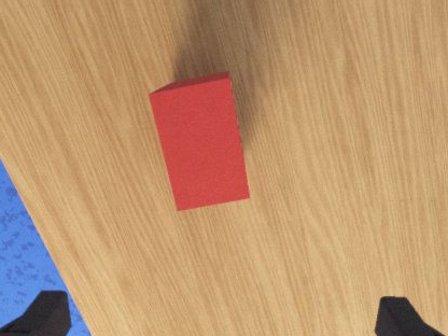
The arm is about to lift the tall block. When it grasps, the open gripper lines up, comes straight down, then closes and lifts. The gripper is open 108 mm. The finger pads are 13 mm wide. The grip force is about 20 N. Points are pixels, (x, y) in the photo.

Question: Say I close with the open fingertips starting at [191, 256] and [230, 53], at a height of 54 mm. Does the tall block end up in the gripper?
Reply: Yes.
